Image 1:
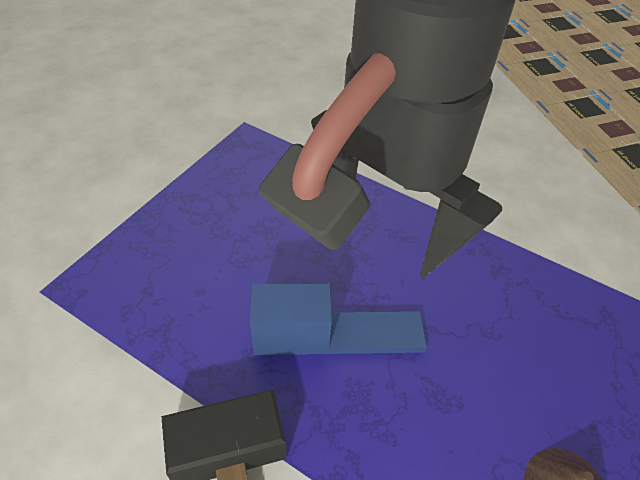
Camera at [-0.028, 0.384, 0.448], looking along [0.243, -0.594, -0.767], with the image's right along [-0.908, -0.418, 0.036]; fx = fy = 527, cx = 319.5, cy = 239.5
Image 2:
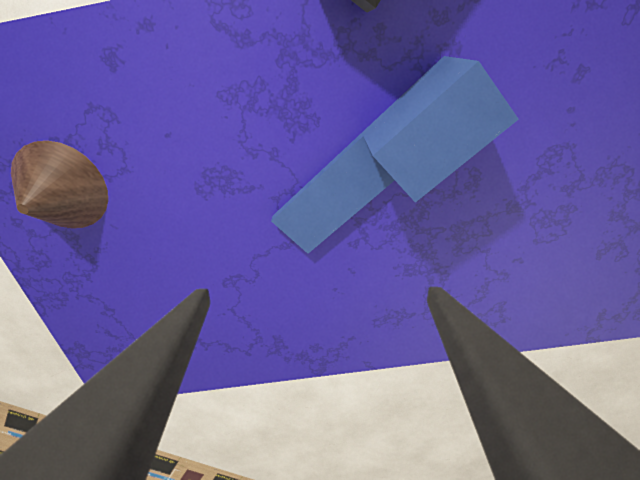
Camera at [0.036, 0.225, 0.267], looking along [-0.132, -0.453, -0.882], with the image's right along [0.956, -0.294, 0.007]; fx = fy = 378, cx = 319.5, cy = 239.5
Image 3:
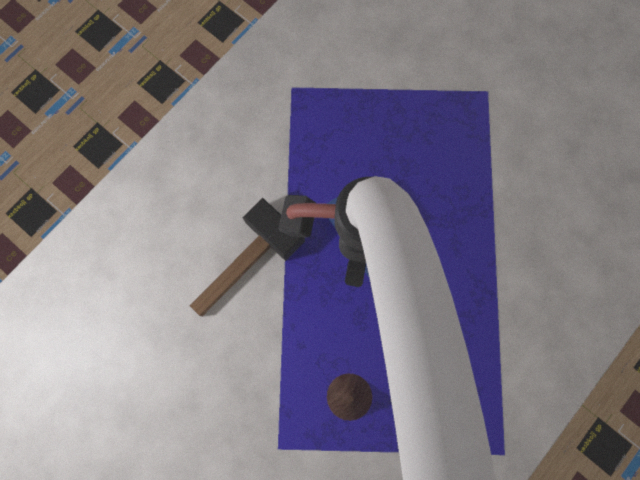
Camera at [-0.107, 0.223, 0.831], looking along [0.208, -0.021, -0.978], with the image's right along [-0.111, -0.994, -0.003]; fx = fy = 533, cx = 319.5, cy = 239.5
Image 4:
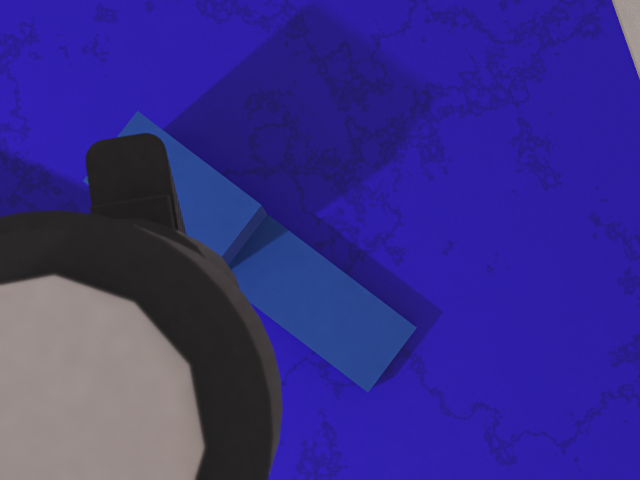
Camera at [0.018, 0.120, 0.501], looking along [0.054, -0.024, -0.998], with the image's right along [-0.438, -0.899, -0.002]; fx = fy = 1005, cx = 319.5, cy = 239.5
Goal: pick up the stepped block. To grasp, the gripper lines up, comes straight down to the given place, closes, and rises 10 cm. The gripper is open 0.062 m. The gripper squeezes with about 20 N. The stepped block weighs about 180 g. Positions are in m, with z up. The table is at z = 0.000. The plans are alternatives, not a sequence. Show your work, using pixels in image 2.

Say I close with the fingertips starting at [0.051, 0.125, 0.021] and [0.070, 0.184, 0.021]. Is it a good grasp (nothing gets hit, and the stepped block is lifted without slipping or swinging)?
Open fingertips: [381, 187] and [390, 92]
Their height above the table: 0.021 m
Way in: clear.
The fingers overlap it by 0.037 m from their tips.
They meet a corner or a slope.
That's too steep for friction to hold.
Answer: No.

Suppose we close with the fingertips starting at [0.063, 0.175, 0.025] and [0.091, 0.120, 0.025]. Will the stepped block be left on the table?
Open fingertips: [383, 111] and [441, 180]
Their height above the table: 0.025 m
Way in: clear.
The fingers overlap it by 0.033 m from their tips.
Width at the pads: 0.039 m
Once gripped, the pads press on it head-on.
Weight: about 180 g
Center of mass: [409, 141], 0.001 m horizontally from the middle of where it's gripped
The pads can hold that.
Answer: No.
